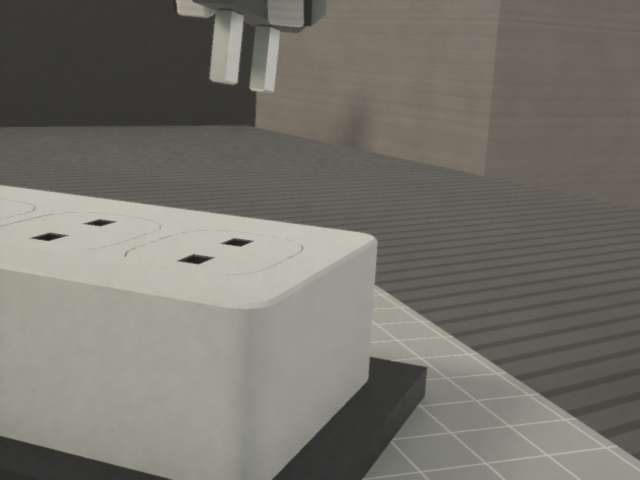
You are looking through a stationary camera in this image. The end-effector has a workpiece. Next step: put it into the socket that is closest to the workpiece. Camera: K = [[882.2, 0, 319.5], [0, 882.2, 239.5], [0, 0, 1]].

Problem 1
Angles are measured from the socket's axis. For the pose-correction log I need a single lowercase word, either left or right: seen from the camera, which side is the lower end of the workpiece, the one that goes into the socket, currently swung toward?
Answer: left

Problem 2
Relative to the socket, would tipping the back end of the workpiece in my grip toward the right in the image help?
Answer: No

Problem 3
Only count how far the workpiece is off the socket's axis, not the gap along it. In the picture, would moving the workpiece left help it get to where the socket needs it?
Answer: Yes

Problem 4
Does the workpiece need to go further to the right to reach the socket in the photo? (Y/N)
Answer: N

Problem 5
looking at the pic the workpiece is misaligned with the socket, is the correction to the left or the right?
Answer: to the left

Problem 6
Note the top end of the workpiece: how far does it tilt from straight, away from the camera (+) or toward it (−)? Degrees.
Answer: 6°
